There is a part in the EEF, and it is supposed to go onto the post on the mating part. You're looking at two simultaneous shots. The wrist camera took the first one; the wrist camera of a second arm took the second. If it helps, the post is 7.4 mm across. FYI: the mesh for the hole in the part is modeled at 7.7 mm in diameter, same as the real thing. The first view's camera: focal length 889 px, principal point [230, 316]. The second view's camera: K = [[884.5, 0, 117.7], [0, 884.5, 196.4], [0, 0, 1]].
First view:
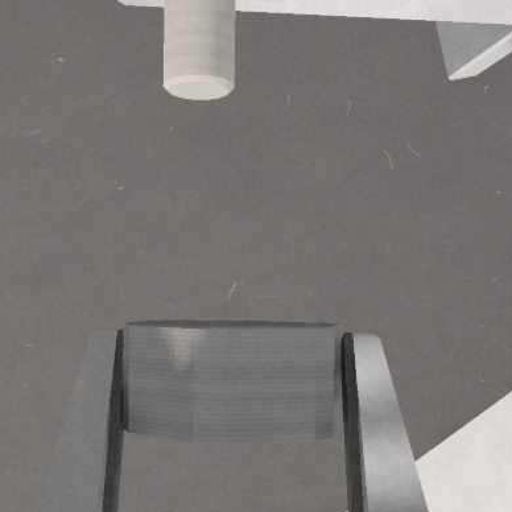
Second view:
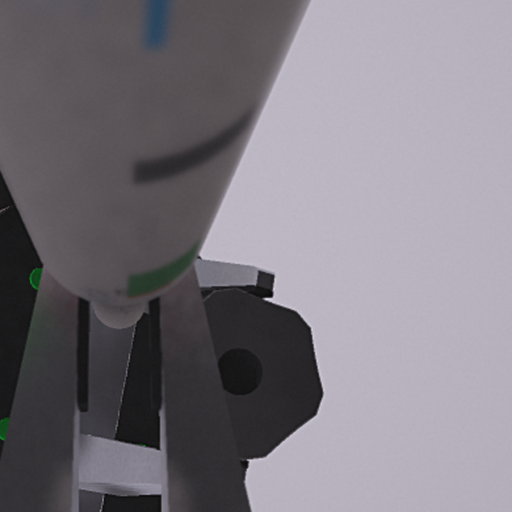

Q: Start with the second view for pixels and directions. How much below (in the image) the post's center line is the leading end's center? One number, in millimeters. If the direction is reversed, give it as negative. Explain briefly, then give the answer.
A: Leading end at [239, 371], post at [119, 303]
Gap along the axis ≈ 23.3 mm
Pushed straight on, it lands at [261, 359]
Its miss has a component of 56.9 px toward the bottom of the picture
Scale that way ≈ 7.16 px/mm
Offset = 56.9 / 7.16 = 7.9 mm
So: +7.9

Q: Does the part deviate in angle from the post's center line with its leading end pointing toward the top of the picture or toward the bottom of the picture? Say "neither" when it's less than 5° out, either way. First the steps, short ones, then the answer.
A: Leading end at [239, 371]
10 mm back along its center line: [235, 376]
If it were straight, that would be at [231, 375]
The difference has a component of 0.7 px toward the bottom of the picture
At about 5.81 px/mm, that's 0.7 / 5.81 = 0.1 mm
Its back end leans asin(0.1 / 10) = 1° that way, so its leading end points toward the top of the picture
So: neither
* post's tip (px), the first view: [198, 91]
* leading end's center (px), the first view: [235, 323]
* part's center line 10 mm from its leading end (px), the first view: [234, 402]
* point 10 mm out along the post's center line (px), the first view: [197, 186]
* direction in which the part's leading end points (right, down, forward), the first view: [0.01, -1.00, -0.02]
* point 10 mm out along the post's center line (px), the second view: [119, 312]
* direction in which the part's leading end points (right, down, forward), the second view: [-0.06, -0.27, -0.96]
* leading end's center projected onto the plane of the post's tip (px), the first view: [237, 139]
